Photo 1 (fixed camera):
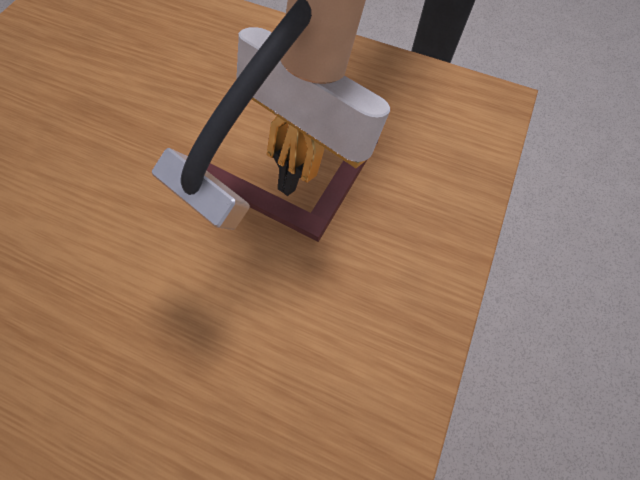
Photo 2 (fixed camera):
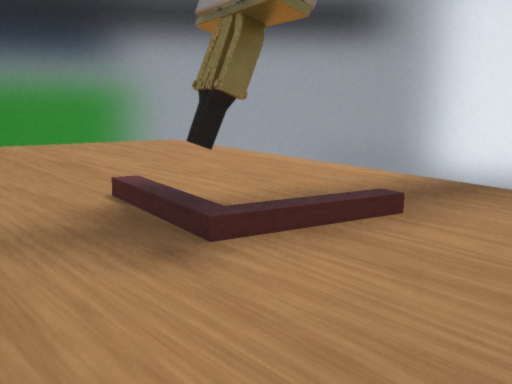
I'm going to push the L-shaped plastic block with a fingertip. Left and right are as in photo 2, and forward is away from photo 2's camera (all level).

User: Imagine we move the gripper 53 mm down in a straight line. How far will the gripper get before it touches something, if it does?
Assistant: About 32 mm
